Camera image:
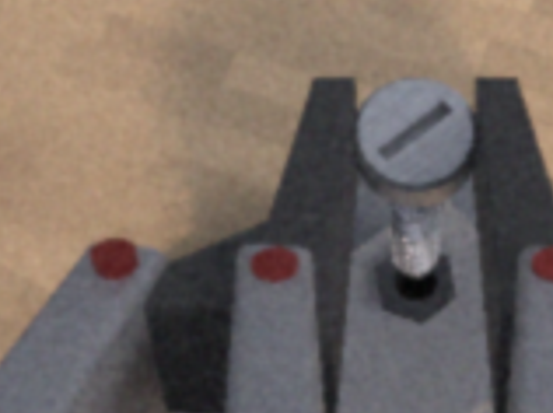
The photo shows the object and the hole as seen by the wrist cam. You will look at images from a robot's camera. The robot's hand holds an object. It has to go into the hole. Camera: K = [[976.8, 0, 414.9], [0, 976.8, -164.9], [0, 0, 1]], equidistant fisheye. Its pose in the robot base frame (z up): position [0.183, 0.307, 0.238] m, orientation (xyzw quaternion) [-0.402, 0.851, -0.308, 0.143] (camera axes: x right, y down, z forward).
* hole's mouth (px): [415, 281]
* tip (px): [415, 253]
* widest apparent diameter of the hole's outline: 44 px
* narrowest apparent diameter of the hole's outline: 41 px
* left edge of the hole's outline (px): [393, 281]
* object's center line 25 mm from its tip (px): [415, 210]
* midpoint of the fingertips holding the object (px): [415, 128]
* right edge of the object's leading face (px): [437, 253]
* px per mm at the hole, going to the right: 5.3
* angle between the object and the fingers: 55.1°
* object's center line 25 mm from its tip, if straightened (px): [416, 210]
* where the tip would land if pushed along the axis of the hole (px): [414, 281]

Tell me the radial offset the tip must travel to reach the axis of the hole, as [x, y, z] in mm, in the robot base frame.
[-0.1, -0.1, 0.0]

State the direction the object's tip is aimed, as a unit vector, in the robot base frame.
[0.00, 0.00, -1.00]
